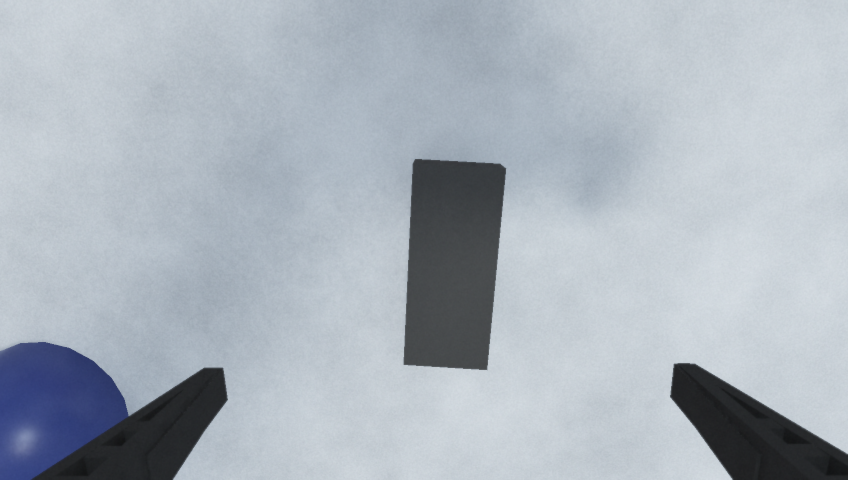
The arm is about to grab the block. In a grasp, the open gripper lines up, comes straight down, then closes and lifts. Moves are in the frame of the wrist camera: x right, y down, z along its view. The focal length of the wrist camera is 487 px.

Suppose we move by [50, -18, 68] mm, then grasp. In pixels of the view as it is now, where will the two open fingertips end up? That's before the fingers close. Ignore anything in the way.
[444, 274] and [714, 270]

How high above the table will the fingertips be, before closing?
13 mm

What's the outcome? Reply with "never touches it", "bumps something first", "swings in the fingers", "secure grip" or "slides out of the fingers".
bumps something first
